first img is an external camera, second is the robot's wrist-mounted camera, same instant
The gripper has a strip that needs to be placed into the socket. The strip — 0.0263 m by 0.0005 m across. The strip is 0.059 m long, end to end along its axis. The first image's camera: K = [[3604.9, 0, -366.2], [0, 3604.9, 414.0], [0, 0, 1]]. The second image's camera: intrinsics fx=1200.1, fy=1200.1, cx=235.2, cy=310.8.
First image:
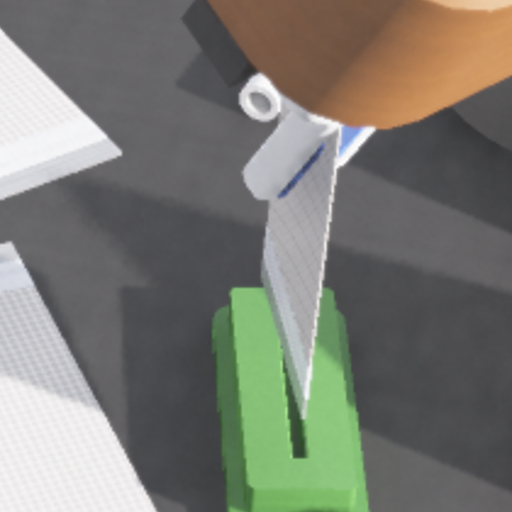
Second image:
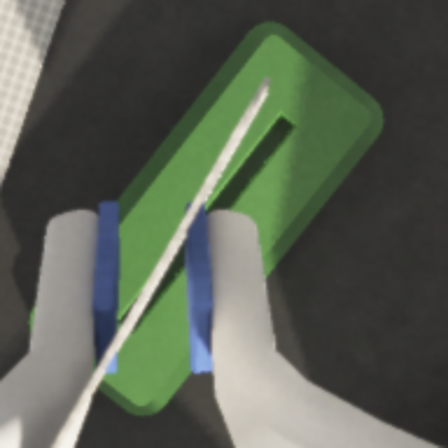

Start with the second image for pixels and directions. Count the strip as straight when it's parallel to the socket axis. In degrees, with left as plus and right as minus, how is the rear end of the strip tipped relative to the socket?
+3°
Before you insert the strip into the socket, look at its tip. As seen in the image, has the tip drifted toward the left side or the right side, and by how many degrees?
The right side, 3 degrees
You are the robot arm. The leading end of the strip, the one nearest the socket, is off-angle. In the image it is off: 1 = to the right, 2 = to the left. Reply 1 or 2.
1
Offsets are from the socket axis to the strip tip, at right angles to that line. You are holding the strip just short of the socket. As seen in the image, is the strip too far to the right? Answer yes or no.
No
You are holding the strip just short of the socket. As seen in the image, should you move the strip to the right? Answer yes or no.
Yes
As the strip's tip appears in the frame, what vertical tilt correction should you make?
Tip tilted down
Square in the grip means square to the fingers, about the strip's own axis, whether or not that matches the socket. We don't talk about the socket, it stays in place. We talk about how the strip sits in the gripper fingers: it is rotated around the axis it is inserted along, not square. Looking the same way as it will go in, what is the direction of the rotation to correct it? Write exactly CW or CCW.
CCW
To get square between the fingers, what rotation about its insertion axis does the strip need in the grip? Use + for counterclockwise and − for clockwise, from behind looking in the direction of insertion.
30°
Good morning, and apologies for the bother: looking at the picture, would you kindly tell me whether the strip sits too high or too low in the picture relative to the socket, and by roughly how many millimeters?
Too high, by 2 mm
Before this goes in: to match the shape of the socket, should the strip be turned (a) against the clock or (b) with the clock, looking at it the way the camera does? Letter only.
b
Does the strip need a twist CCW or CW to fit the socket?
It needs an 8° twist CW.
